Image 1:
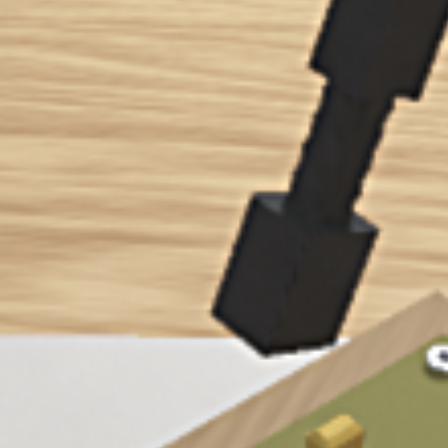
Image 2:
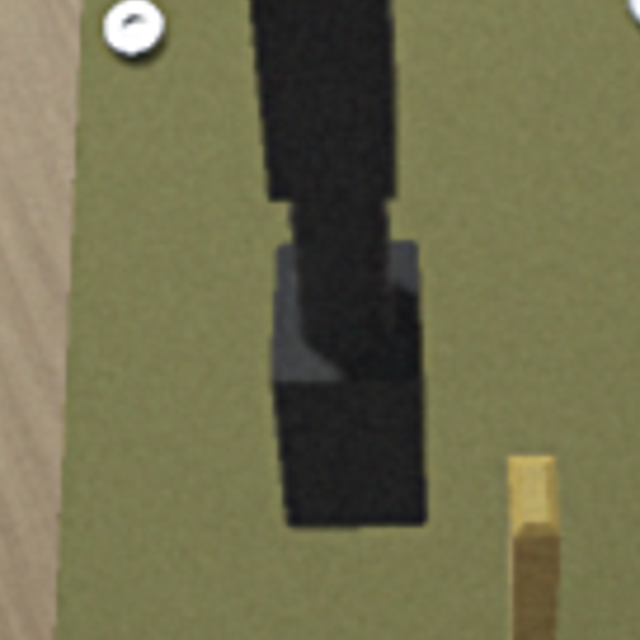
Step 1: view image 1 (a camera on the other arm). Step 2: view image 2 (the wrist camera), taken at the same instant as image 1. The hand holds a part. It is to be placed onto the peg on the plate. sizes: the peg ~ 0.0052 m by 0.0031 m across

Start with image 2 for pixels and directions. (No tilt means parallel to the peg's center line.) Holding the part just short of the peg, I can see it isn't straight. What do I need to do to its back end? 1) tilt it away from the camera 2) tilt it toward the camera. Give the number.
2
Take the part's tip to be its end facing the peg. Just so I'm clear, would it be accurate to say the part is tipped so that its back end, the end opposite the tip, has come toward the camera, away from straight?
No
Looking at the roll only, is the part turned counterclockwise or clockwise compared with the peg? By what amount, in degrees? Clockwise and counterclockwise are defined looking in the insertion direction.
1 degree clockwise
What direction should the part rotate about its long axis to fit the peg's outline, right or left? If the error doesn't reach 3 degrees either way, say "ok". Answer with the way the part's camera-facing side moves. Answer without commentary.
ok
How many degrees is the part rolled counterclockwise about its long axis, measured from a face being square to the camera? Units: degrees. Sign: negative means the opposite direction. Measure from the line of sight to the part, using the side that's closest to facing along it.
-4
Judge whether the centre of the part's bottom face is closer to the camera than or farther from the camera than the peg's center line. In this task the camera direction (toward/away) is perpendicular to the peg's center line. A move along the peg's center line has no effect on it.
farther
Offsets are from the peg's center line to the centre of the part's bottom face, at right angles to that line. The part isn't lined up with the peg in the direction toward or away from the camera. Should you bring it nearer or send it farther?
Nearer
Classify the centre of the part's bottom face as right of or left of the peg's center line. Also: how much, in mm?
11 mm left
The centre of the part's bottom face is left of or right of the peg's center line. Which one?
left
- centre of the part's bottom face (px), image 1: (272,331)
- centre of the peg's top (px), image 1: (335,427)
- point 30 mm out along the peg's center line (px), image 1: (358,179)
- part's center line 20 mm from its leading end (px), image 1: (336,157)
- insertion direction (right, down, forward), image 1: [-0.01, 0.74, 0.67]
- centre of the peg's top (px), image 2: (534,492)
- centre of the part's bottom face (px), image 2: (357,458)
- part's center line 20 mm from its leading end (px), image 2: (341,238)
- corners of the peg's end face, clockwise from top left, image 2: (520,465), (544,464), (548,521), (524,522)
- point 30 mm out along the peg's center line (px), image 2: (537,328)
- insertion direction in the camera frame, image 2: [0.08, 0.56, 0.82]
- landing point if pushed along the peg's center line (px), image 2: (361,479)
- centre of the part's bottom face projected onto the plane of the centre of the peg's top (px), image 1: (270,364)
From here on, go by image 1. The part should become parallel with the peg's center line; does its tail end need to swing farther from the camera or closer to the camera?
closer
